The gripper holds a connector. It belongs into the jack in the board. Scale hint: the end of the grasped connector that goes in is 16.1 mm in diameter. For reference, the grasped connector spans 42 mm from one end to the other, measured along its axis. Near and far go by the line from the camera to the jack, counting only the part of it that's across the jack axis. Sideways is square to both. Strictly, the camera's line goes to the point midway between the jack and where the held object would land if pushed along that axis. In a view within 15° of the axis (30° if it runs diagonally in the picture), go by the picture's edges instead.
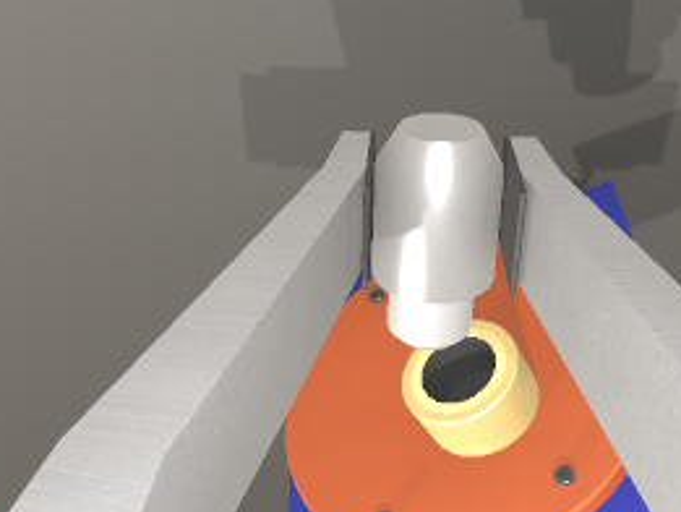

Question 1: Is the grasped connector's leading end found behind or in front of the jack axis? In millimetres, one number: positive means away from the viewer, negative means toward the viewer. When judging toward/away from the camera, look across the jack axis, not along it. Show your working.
Tip at [428, 333], jack at [458, 369]
Gap along the axis ≈ 13.6 mm
Pushed straight in, it lands at [454, 369]
Its miss has a component of 2.2 px away from the viewer
Scale that way ≈ 3.73 px/mm
Offset = 2.2 / 3.73 = 0.6 mm
Final answer: +0.6
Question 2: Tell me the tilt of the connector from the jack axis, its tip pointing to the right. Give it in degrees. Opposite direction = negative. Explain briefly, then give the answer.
Tip at [428, 333]
30 mm back along its center line: [437, 193]
If it were straight, that would be at [360, 235]
The difference has a component of 88.8 px to the right
At about 5.77 px/mm, that's 88.8 / 5.77 = 15.4 mm
Its back end leans asin(15.4 / 30) = 31° that way, so its tip points to the left
Final answer: -31
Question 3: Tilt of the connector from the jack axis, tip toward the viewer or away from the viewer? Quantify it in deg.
6° toward
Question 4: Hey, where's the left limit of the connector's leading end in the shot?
[401, 338]
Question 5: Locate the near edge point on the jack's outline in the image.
[476, 395]
